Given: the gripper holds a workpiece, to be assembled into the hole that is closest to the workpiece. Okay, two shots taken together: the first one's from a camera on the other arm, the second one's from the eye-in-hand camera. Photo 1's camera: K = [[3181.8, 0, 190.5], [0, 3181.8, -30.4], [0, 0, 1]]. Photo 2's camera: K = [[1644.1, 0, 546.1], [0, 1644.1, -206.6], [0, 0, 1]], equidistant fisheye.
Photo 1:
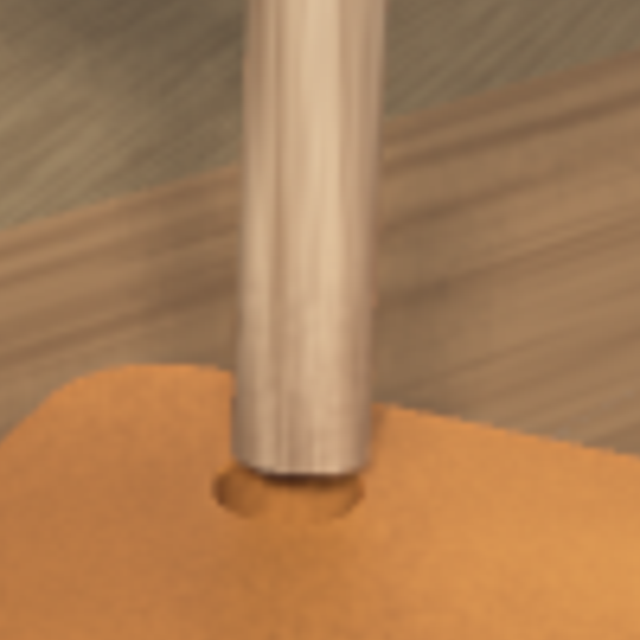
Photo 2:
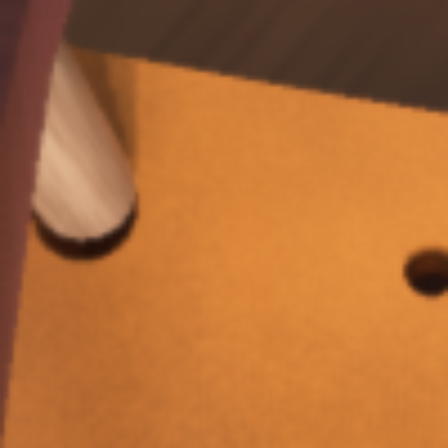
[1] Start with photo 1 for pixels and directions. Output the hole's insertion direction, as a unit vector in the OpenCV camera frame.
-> [-0.02, 0.95, 0.33]
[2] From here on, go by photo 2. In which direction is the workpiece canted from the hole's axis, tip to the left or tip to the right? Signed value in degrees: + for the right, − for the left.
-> 2
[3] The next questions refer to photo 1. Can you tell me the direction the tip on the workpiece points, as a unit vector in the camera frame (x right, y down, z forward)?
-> [-0.03, 0.99, 0.13]
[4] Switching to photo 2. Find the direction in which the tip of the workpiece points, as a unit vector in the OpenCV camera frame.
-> [-0.03, 0.57, 0.82]
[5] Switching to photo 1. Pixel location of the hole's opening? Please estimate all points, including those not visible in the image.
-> (287, 487)
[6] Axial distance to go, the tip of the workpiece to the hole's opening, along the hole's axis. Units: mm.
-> 2.5 mm
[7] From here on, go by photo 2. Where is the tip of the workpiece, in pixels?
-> (84, 189)
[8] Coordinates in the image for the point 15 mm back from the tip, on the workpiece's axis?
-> (52, 136)
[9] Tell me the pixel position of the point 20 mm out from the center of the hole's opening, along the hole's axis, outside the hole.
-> (41, 172)
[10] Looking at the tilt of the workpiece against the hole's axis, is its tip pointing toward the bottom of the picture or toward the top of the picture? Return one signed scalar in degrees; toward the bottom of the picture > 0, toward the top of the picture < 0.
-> 11
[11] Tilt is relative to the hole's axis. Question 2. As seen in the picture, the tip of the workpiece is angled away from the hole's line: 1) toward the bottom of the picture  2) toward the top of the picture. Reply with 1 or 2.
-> 1
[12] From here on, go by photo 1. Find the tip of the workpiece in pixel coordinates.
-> (299, 453)
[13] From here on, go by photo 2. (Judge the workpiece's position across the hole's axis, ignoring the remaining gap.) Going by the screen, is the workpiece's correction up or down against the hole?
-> The correction is down on the screen.
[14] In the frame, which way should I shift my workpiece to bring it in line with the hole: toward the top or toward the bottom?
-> bottom
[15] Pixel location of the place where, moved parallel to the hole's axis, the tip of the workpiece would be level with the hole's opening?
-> (89, 193)
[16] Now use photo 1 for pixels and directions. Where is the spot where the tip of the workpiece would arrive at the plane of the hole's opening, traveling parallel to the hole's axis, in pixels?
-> (298, 480)
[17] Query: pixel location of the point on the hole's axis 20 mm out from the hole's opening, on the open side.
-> (294, 263)
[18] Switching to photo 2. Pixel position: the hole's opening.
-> (83, 205)
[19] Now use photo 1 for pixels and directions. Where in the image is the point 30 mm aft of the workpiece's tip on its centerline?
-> (314, 93)
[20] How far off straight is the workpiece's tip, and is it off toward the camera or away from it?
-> 11°, toward the camera
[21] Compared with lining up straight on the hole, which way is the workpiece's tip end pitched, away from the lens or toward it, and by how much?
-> Toward the lens, 11°
